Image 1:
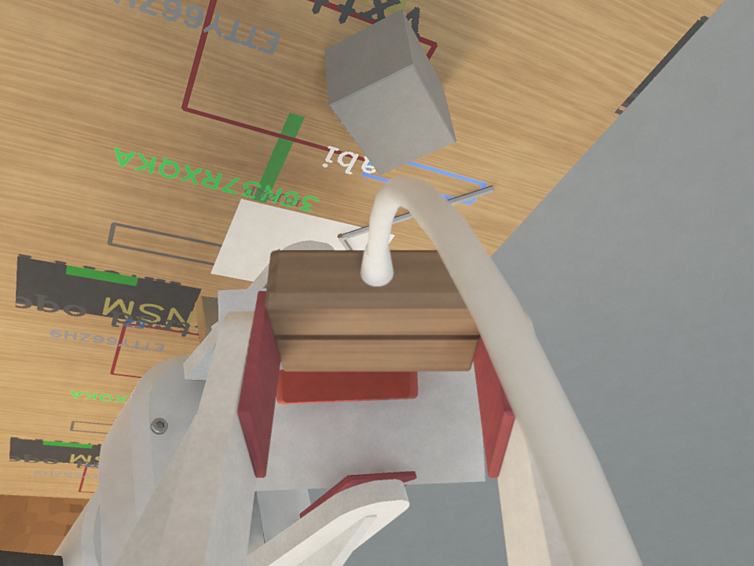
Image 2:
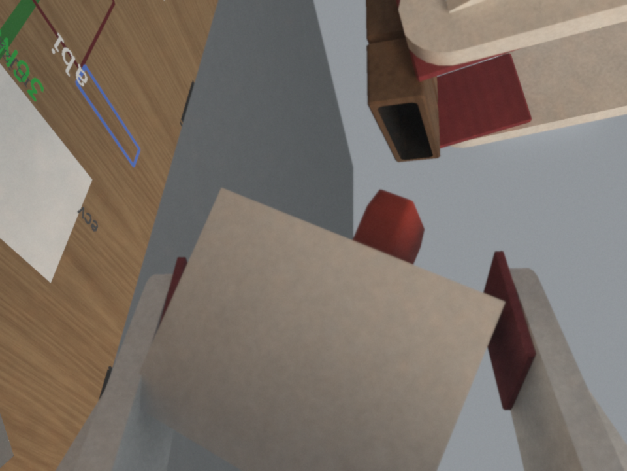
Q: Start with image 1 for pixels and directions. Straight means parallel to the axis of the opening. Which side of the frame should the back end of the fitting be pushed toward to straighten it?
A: Left

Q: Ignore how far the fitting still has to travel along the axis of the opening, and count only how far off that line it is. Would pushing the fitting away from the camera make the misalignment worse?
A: Yes

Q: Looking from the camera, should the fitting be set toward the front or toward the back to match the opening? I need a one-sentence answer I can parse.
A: It should be set toward the front.

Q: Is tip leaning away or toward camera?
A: toward

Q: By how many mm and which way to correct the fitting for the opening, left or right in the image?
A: 6 mm right

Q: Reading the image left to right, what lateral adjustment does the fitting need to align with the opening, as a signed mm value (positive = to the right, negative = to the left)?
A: +6 mm

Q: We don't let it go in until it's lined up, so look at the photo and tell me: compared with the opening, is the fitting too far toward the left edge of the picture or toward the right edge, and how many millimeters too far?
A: Toward the left edge, 6 mm
